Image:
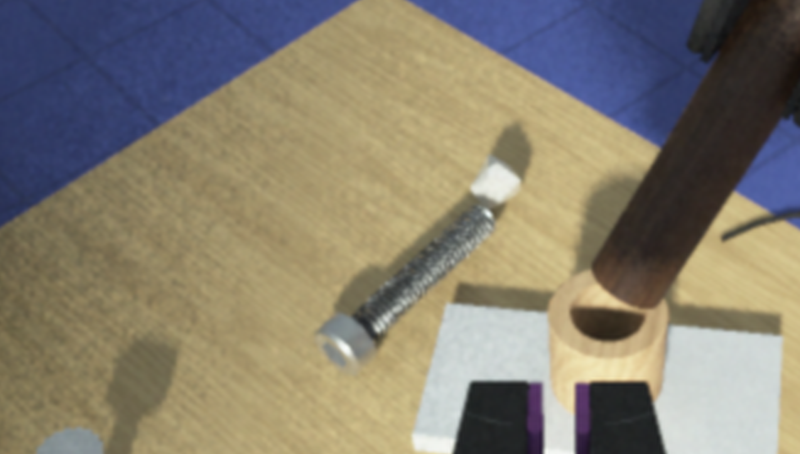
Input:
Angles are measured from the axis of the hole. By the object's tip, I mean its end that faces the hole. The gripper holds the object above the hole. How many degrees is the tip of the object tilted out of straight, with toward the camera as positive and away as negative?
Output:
+17°

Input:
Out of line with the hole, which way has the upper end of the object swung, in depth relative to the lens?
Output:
Away from the lens

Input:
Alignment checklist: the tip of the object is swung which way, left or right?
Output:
left

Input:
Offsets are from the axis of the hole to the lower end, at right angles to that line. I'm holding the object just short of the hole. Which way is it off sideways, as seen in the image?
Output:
Right.

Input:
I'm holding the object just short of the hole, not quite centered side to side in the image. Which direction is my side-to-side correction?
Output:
Leftward.

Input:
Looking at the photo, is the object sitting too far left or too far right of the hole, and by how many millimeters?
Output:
Too far right, 4.8 mm

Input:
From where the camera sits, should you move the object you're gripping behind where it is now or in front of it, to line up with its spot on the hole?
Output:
Behind
